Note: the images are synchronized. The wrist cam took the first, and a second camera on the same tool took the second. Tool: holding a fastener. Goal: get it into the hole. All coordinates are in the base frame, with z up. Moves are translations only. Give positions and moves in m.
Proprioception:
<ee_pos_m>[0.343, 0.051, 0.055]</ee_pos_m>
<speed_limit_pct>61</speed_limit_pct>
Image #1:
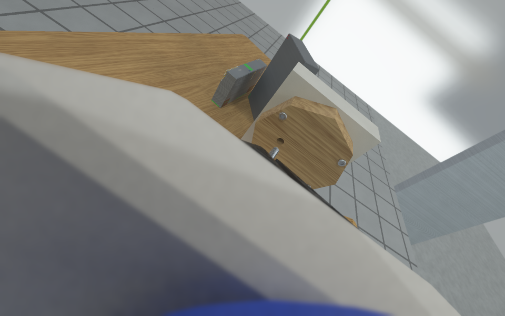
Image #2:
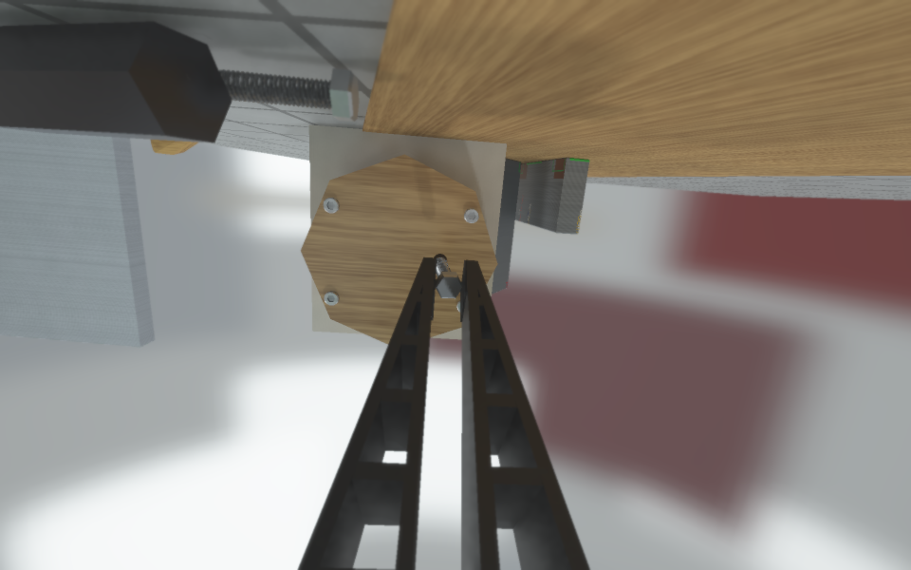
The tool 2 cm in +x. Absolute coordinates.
[0.363, 0.051, 0.055]
